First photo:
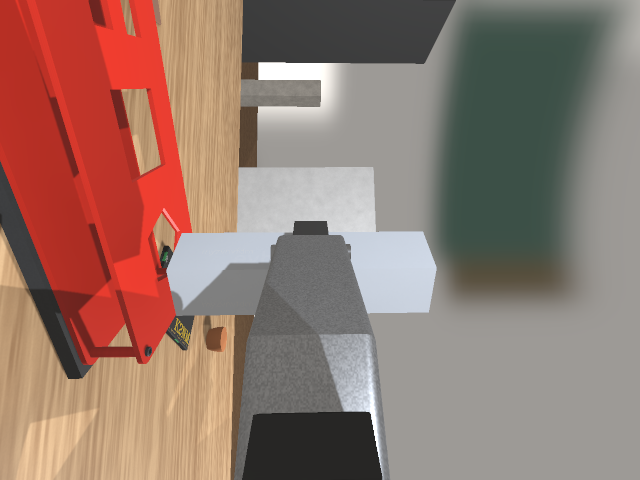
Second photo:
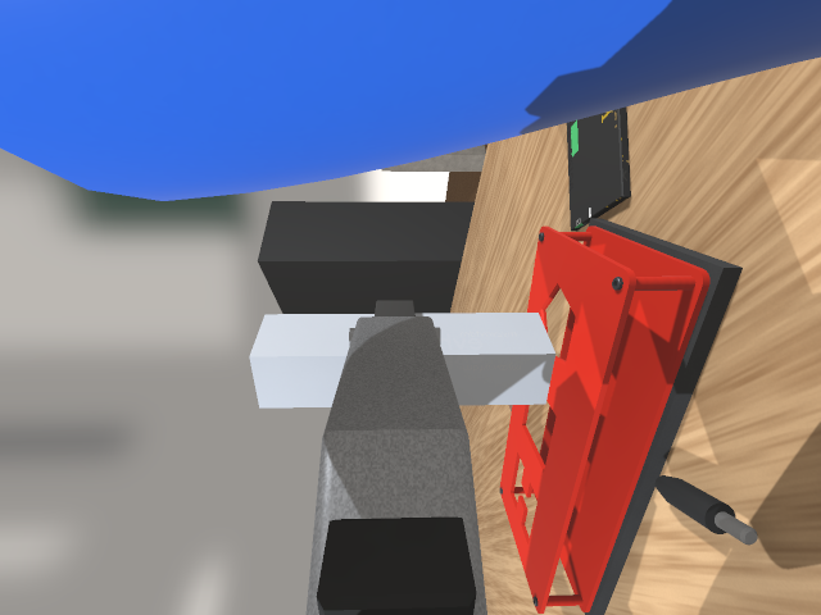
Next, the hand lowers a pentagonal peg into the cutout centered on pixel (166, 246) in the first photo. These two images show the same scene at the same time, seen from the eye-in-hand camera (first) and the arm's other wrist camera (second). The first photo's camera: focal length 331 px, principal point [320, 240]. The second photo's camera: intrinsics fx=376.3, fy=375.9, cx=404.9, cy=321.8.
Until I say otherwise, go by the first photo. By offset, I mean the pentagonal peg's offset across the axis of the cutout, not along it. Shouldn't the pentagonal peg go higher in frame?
Yes

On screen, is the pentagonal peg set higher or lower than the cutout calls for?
lower

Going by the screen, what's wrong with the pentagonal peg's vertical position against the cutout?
It's low

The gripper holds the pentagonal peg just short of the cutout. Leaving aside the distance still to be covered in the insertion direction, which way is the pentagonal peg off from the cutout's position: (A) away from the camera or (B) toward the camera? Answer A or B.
B
